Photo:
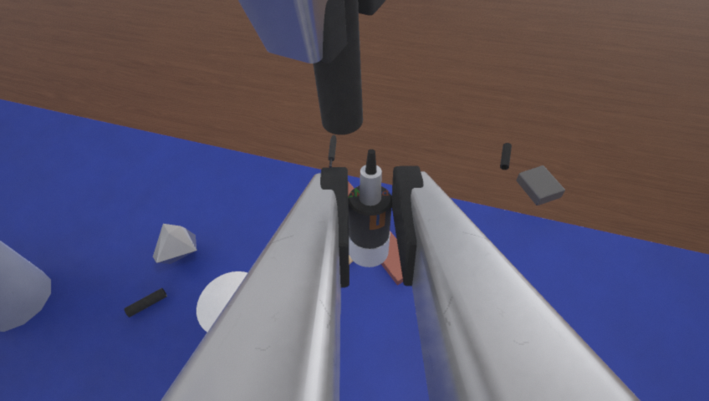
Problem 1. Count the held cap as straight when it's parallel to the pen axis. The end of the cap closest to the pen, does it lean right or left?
It leans right.
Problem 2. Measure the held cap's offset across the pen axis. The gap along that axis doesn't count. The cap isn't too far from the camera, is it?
Yes, it is.
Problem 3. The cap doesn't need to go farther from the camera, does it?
No, it doesn't.
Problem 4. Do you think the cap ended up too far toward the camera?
No
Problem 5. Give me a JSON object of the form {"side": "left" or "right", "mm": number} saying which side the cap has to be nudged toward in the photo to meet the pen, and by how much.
{"side": "right", "mm": 7.6}
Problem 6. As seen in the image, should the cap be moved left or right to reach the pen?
Right
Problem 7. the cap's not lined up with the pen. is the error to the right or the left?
to the left
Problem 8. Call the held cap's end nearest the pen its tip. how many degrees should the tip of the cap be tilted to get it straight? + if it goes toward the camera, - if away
+7°
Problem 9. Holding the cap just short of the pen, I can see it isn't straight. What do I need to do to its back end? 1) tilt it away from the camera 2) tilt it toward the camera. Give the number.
1
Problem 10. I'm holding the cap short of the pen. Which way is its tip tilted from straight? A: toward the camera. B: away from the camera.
B
